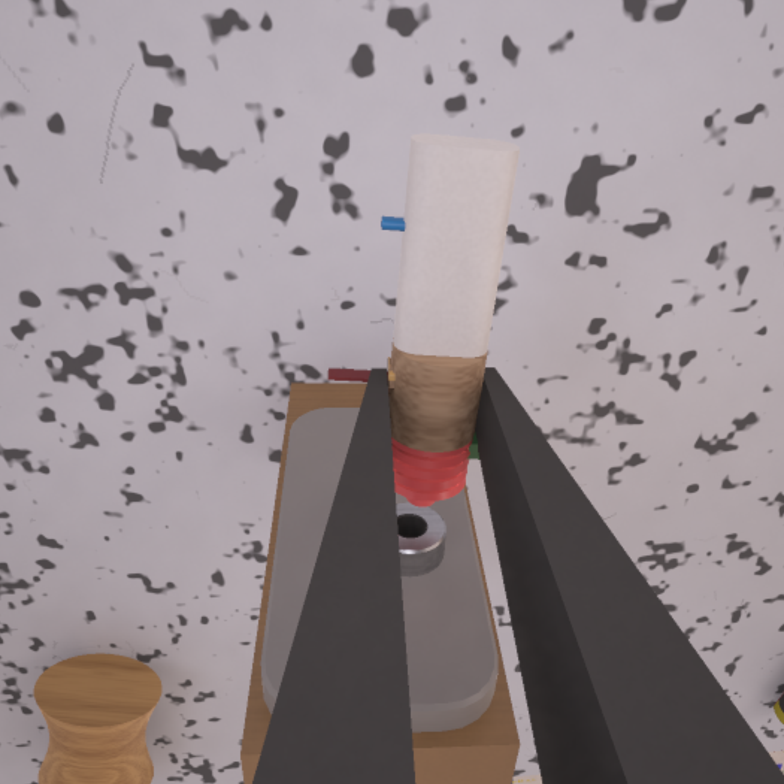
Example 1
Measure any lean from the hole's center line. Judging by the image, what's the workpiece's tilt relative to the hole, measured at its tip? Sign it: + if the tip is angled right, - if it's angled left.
-2.3°

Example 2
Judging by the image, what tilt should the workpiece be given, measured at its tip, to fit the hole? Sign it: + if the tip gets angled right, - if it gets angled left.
2.3°

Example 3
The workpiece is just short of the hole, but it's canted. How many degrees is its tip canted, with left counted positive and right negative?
+2.3°

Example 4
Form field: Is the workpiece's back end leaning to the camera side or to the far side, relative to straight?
The back end leans 2.4° to the far side.

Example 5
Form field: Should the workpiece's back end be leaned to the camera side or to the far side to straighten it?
The back end should be leaned 2.4° to the camera side.

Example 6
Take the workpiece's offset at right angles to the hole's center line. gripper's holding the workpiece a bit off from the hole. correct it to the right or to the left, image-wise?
to the left
